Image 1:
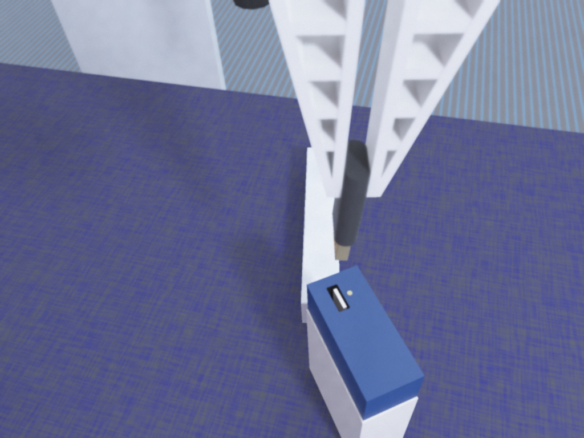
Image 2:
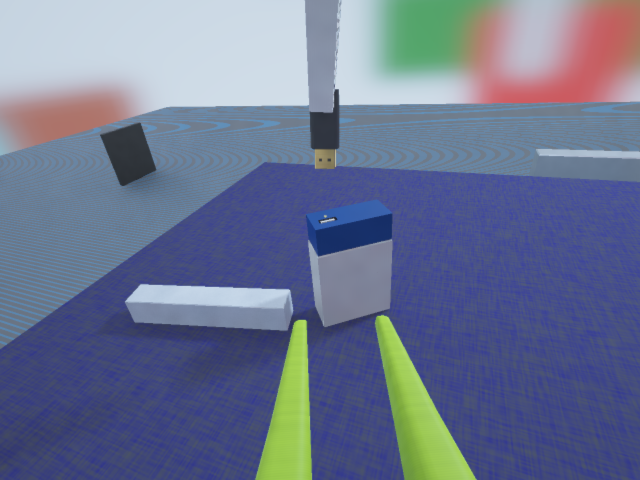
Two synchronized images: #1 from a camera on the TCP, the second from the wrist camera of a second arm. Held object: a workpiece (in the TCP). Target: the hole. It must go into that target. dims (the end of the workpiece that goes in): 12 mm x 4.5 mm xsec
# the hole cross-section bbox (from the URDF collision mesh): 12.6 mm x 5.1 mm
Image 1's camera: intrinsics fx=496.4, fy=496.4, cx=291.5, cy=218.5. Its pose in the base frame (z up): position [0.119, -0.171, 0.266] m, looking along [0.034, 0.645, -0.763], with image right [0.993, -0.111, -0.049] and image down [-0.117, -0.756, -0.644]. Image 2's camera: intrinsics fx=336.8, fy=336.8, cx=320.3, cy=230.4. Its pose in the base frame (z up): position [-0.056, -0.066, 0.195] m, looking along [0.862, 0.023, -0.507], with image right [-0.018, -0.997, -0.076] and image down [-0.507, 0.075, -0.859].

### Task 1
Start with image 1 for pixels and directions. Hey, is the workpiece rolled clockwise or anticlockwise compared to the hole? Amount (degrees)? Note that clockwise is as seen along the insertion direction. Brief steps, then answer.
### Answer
Across its lower end, its midline runs from (333, 246) to (346, 246)
Matched to the hole, that would run from (334, 248) to (345, 244)
So it's rolled about 22° clockwise
Final answer: 22° clockwise
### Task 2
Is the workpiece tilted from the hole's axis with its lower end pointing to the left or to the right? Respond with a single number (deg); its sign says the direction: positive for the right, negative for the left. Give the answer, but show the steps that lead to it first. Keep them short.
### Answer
Lower end at (340, 246)
30 mm back along its center line: (350, 192)
If it were straight, that would be at (342, 188)
The difference has a component of 8.1 px to the right
At about 3.25 px/mm, that's 8.1 / 3.25 = 2.5 mm
Its tail end leans asin(2.5 / 30) = 5° that way, so its lower end points to the left
Final answer: -5
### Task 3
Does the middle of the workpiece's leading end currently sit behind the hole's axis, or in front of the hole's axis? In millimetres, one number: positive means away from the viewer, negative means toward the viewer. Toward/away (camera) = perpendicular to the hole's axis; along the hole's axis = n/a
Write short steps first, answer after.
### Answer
Image 1: lower end at (340, 246), hole at (338, 297)
Image 2: lower end at (325, 168), hole at (327, 220)
Let g be the gap along the axis, d the offset away from image 1's camera, and s the offset to the right in image 1
s ≈ 0.0 mm
In image 1 it looks 18.1 mm out along the axis: 0.52 g + 0.86 d = 18.1
In image 2 it looks 31.8 mm out along the axis: 0.88 g + 0.1 d + 0.47 s = 31.8
Solving: g = 36.2 mm, d = -0.9 mm
Final answer: -0.9
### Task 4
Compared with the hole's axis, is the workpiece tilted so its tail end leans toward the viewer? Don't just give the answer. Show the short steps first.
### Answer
If it were straight, the workpiece would be seen about 37° from end-on
It's seen about 35° from end-on
Its tail end leans 37 - 35 = 2° toward the viewer, so its lower end points away from the viewer
Final answer: yes
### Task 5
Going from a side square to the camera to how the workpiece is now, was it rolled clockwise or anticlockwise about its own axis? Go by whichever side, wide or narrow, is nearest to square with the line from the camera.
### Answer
anticlockwise
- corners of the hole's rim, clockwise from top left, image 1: (325, 288), (336, 283), (350, 307), (339, 312)
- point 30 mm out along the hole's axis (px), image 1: (339, 255)
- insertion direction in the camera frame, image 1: [0.05, 0.64, 0.76]
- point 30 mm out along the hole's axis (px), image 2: (324, 177)
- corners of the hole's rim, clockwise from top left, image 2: (317, 220), (335, 216), (338, 219), (319, 223)
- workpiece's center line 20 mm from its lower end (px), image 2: (324, 134)
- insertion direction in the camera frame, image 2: [0.08, 0.86, 0.51]
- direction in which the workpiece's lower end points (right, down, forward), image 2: [0.02, 0.90, 0.44]
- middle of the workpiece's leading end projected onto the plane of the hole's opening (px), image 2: (329, 220)
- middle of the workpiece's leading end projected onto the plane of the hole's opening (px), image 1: (337, 299)
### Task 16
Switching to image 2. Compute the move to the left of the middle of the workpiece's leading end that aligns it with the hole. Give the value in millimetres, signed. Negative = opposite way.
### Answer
+0.8
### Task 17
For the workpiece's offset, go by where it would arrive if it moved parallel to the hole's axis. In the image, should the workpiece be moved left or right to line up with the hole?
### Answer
Left
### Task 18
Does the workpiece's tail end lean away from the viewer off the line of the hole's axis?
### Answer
yes
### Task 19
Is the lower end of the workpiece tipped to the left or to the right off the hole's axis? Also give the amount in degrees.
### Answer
3° left
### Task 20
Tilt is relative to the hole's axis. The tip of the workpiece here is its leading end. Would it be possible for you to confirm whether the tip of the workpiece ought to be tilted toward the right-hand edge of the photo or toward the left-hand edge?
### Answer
It ought to be tilted toward the right-hand edge.
